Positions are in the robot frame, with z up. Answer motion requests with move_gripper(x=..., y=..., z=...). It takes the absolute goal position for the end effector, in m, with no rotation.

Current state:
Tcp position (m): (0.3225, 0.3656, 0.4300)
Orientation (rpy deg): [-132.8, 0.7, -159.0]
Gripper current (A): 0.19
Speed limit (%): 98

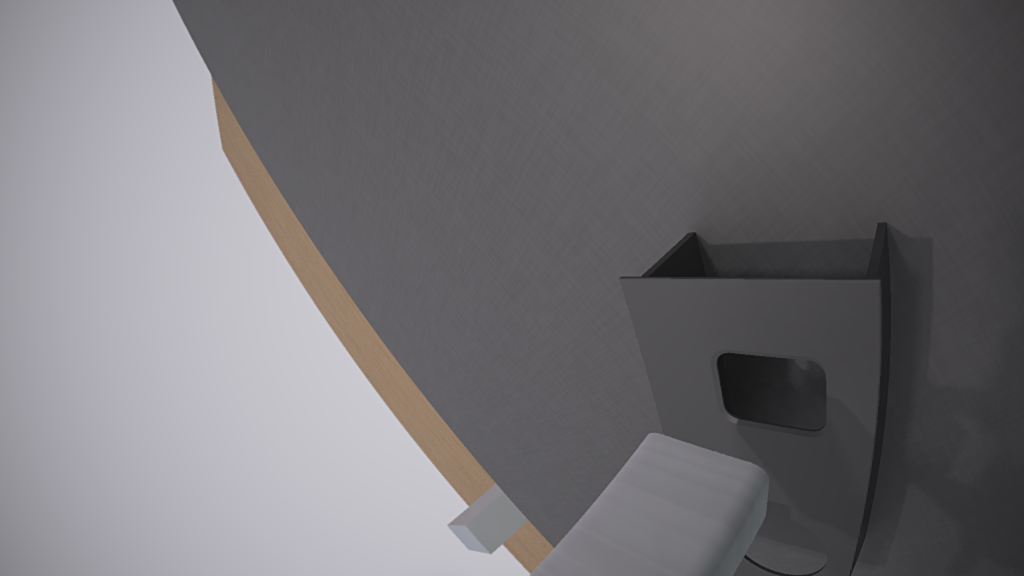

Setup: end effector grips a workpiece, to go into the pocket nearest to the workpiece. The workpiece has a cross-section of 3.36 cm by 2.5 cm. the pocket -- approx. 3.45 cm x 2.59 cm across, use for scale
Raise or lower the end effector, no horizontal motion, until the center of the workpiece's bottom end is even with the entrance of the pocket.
move_gripper(x=0.3225, y=0.3656, z=0.3957)
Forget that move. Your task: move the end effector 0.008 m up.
move_gripper(x=0.3225, y=0.3656, z=0.4380)
